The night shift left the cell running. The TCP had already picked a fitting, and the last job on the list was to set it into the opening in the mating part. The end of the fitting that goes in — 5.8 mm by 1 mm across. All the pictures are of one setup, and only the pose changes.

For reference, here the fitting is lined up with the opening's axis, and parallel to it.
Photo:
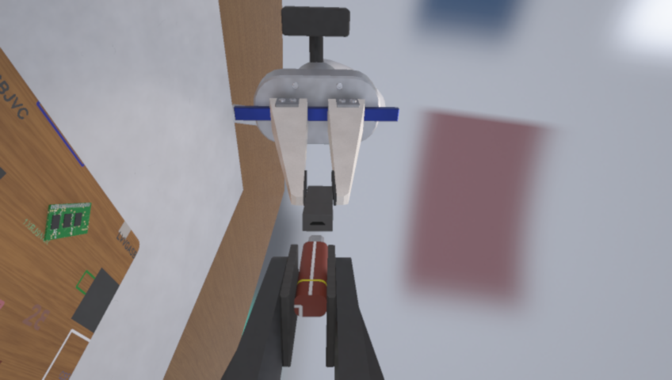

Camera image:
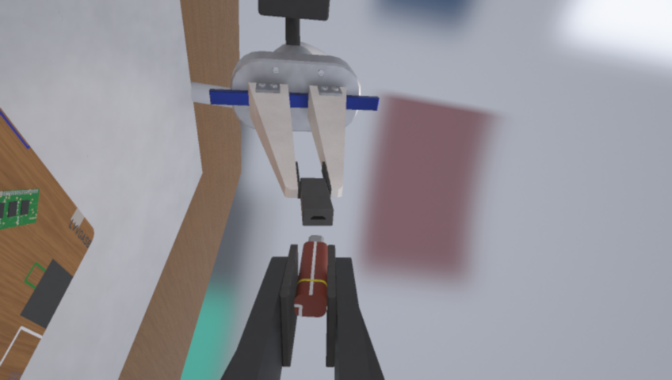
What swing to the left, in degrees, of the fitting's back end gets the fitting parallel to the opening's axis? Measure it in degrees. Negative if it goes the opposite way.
-6
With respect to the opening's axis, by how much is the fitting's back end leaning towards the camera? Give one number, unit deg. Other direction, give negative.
4
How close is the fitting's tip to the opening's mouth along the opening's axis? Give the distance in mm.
12.0 mm

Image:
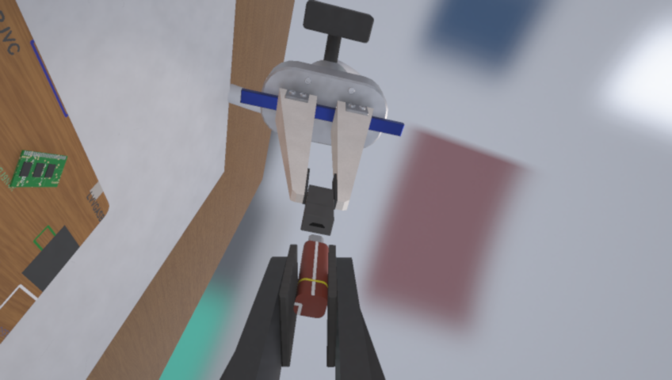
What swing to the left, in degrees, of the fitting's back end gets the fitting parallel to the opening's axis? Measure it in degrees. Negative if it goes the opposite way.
0
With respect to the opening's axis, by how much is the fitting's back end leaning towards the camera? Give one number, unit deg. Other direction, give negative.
0
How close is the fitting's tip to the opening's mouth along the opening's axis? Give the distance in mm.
9.6 mm

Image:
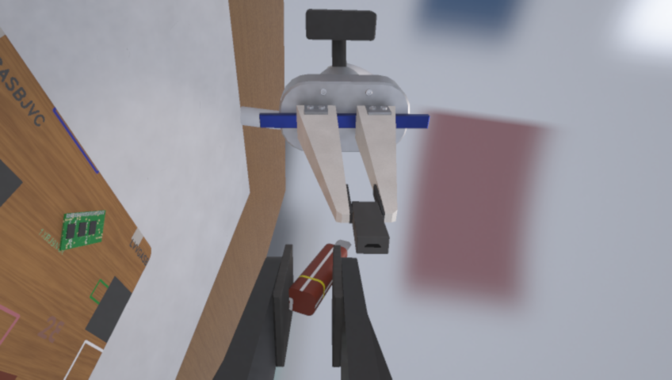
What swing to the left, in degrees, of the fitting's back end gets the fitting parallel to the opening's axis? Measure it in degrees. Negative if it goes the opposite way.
-19
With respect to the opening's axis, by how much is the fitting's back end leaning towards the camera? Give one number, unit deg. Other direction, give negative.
7
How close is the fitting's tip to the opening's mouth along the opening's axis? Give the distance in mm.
1.4 mm

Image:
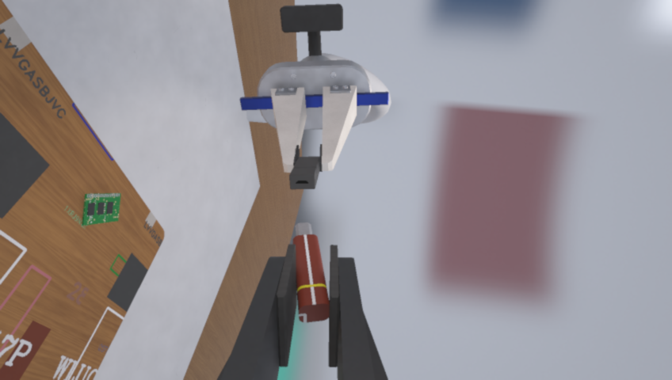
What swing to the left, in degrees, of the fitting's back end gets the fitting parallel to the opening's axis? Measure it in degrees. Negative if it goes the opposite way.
14
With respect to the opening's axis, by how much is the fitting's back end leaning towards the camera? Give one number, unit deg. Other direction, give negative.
-8
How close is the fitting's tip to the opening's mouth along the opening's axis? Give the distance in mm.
44.9 mm

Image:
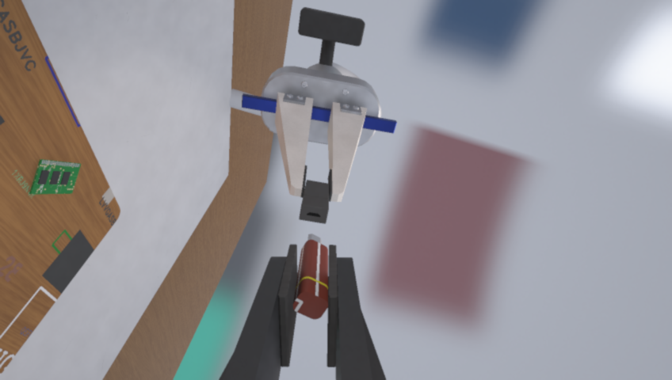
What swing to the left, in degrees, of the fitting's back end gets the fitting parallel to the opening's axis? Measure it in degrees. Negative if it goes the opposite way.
0
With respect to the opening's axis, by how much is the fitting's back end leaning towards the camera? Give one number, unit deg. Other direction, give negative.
0
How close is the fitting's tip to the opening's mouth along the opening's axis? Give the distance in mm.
26.4 mm

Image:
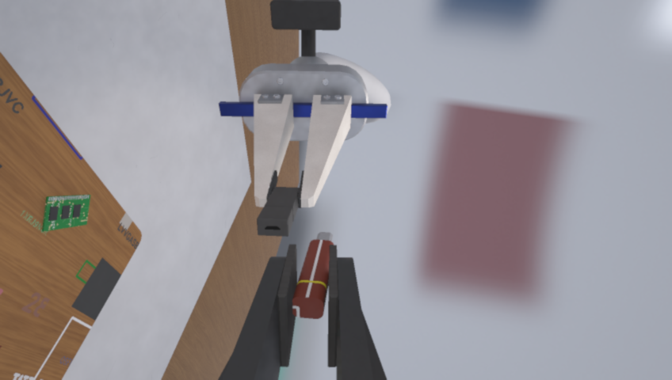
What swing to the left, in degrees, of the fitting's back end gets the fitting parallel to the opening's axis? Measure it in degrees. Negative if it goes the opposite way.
-3
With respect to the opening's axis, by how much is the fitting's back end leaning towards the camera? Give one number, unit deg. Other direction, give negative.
-2
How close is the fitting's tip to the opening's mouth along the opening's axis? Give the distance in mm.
7.1 mm

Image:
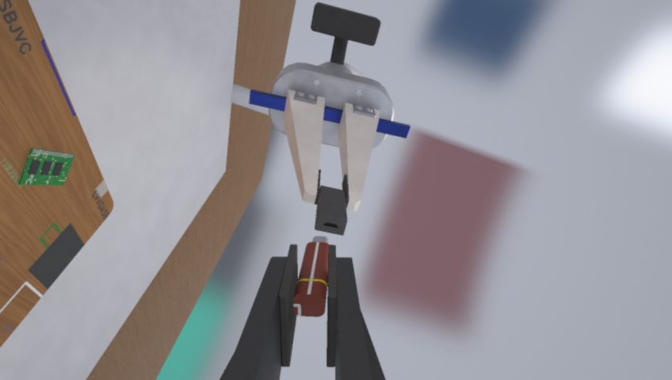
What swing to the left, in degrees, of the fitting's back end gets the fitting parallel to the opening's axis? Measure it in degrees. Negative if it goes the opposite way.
-3
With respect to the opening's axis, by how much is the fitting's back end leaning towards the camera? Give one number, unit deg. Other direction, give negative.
1
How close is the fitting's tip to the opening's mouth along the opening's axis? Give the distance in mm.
12.7 mm
